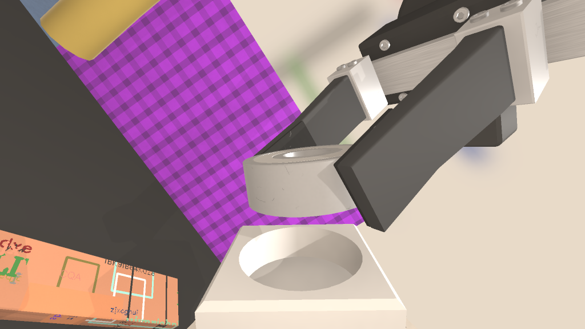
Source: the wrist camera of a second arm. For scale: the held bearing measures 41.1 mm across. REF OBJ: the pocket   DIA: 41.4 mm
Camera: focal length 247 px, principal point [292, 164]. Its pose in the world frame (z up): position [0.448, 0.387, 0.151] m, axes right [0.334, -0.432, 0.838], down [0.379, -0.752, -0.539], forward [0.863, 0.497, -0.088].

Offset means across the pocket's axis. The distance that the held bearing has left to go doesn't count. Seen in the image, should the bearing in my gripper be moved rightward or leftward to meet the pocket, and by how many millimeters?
Leftward, 4.0 mm
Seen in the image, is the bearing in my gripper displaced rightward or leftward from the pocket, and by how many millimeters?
Rightward, 4.0 mm
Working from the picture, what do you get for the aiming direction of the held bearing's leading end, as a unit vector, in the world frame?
[0.54, -0.71, -0.45]
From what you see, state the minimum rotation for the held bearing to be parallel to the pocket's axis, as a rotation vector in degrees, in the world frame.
[4, 3, 0]
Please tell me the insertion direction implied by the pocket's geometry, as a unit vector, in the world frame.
[0.52, -0.67, -0.53]
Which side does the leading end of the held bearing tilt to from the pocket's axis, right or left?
Right
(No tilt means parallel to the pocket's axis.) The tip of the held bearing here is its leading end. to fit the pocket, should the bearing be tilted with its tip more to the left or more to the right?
left
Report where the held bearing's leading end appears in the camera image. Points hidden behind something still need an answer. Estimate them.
[311, 193]
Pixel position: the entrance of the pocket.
[300, 251]
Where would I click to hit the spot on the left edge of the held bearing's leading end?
[250, 199]
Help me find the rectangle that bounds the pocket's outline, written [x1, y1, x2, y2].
[239, 226, 361, 290]
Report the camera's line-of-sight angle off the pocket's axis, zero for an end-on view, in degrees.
61.6°
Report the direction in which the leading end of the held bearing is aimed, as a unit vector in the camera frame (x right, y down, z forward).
[0.11, 0.98, 0.16]
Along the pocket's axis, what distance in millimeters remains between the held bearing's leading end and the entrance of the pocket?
20.5 mm
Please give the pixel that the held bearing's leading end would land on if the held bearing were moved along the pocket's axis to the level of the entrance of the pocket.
[311, 251]
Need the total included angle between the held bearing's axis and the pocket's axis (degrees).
5.3°
